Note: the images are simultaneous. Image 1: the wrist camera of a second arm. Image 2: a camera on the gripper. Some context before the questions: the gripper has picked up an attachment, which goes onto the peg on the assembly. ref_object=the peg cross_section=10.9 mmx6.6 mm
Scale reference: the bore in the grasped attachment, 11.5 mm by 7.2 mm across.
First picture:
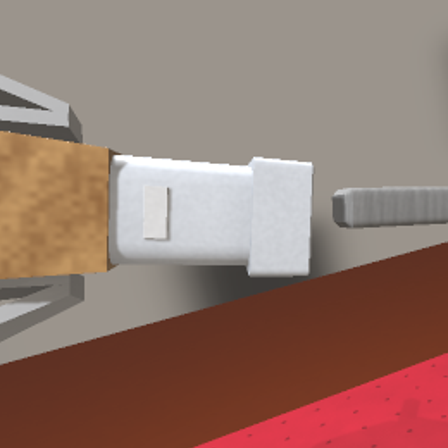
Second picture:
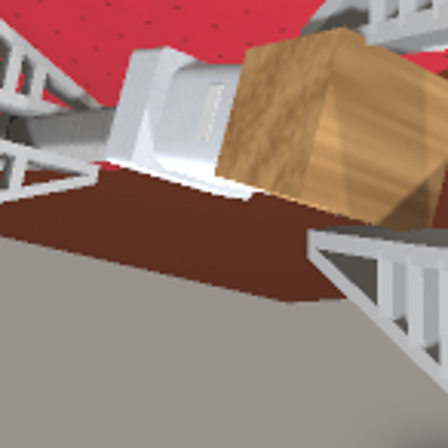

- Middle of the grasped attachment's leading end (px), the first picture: [300, 218]
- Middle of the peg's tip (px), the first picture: [338, 208]
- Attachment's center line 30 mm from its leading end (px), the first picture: [80, 207]
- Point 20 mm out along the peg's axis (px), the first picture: [207, 212]
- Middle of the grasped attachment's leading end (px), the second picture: [178, 124]
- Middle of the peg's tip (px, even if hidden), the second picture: [146, 132]
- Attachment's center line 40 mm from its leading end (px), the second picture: [370, 139]
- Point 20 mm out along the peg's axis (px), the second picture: [222, 126]
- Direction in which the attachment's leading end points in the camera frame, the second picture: [-0.60, -0.12, 0.79]
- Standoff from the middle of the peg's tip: 6.1 mm
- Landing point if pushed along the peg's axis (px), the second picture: [156, 126]
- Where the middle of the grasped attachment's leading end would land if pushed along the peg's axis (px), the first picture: [336, 216]
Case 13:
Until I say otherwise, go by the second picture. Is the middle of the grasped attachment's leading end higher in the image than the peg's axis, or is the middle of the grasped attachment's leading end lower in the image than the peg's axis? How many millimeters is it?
Higher, 0.8 mm
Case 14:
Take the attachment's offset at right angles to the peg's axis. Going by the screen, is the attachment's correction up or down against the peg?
The correction is down on the screen.
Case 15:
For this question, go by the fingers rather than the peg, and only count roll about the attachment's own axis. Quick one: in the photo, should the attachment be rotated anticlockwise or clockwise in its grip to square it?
It should be rotated anticlockwise in its grip.
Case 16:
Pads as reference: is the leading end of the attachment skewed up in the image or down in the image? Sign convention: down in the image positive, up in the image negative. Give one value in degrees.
-5
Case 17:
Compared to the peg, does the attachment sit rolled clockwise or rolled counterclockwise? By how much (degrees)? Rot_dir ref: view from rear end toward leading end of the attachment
Clockwise, 1°
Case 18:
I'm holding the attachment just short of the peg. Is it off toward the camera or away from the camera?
It's off away from the camera.
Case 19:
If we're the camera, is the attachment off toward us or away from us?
away from us
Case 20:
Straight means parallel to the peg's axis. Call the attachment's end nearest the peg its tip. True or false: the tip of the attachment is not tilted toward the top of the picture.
False
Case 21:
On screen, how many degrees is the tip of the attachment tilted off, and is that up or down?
5°, up
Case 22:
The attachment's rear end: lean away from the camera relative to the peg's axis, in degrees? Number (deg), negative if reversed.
-1
